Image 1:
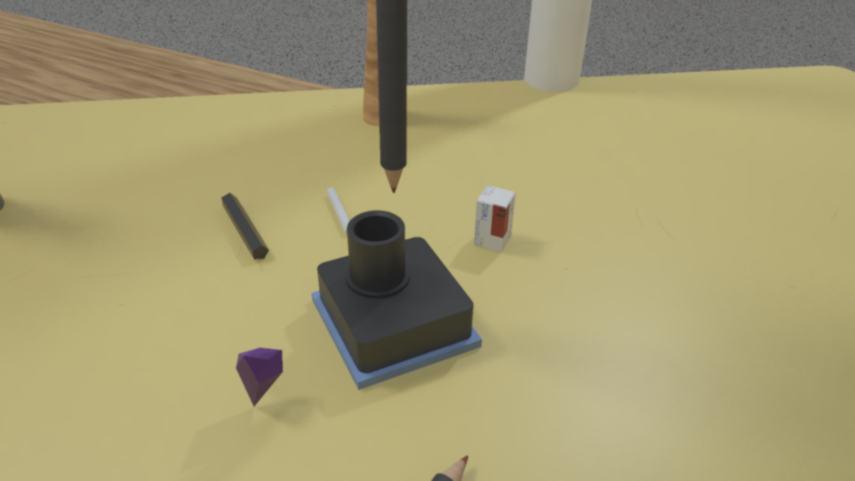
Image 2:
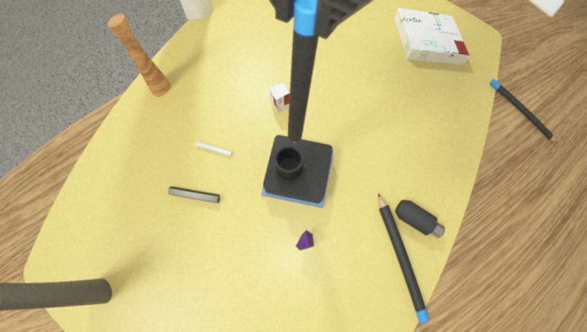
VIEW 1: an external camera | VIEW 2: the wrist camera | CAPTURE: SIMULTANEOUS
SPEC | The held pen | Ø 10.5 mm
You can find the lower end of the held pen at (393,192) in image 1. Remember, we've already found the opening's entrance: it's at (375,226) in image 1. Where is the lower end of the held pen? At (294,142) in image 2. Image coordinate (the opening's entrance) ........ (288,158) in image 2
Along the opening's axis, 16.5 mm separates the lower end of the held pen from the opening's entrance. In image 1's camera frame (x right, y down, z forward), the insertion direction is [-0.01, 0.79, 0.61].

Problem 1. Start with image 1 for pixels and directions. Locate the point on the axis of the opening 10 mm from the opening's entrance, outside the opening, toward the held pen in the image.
(375,206)

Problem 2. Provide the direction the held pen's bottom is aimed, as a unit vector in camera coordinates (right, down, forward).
[-0.02, 0.77, 0.64]

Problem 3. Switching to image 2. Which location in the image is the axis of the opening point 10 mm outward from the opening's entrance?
(288,153)

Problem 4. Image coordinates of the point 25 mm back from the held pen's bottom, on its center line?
(295,129)

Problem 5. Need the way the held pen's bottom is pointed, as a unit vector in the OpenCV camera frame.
[-0.04, 0.28, 0.96]

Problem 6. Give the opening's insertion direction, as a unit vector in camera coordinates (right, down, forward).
[-0.01, 0.29, 0.96]

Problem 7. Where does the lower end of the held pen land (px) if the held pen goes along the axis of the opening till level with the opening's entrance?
(293,150)

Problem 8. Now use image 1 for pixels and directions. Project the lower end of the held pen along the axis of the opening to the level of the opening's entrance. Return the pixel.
(394,225)

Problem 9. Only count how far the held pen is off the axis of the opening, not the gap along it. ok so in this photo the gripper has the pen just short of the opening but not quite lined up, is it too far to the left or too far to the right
too far to the right

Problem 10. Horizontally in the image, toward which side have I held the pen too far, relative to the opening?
The right.

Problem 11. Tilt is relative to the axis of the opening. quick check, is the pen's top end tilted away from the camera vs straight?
no

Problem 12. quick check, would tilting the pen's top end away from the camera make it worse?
no

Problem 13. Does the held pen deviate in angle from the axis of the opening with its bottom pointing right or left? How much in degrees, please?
0°
